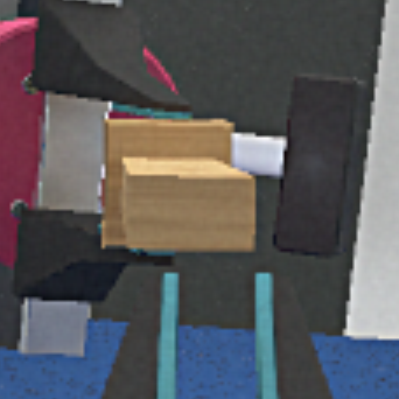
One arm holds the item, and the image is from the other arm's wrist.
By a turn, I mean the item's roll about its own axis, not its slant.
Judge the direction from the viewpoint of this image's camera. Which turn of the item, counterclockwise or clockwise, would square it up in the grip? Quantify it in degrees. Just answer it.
clockwise, 5°
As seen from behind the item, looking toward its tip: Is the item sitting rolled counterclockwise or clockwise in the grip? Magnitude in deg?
clockwise, 5°
